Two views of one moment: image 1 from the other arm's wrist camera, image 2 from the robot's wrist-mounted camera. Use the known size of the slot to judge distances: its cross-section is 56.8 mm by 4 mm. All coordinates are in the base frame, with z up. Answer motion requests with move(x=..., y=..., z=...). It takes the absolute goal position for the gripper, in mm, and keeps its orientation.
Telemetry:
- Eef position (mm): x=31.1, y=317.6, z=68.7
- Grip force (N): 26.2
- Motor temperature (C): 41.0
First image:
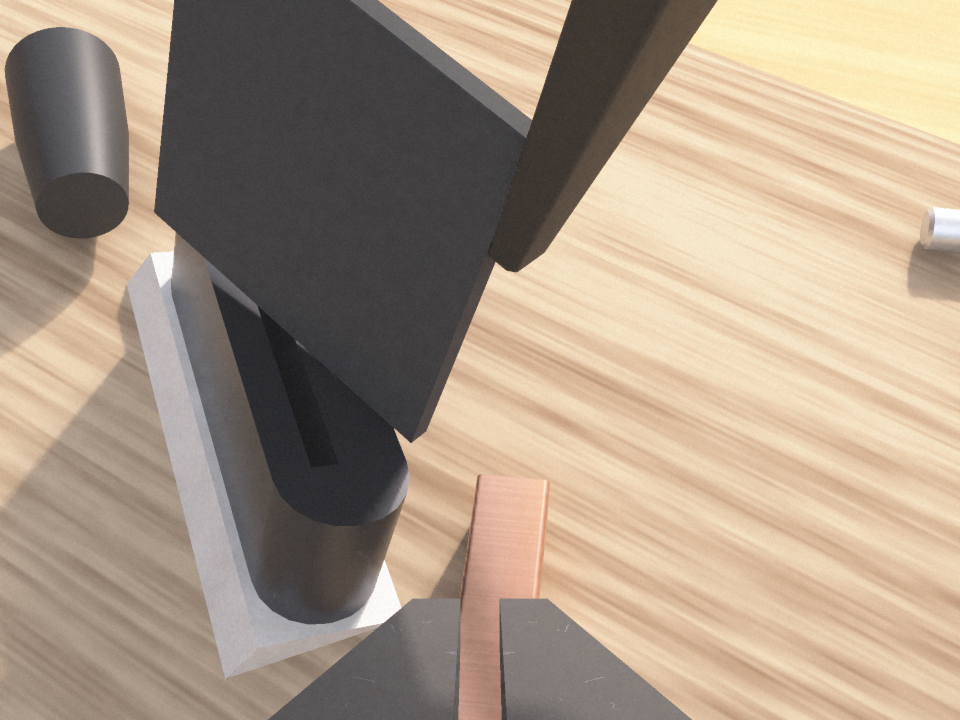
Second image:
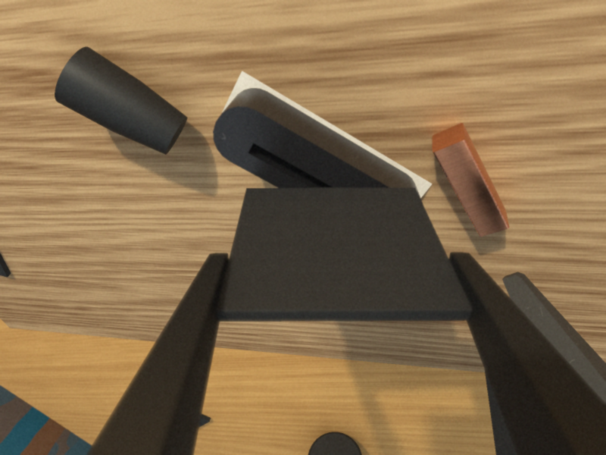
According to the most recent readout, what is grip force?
26.2 N

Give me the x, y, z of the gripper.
x=31.1, y=317.6, z=68.7
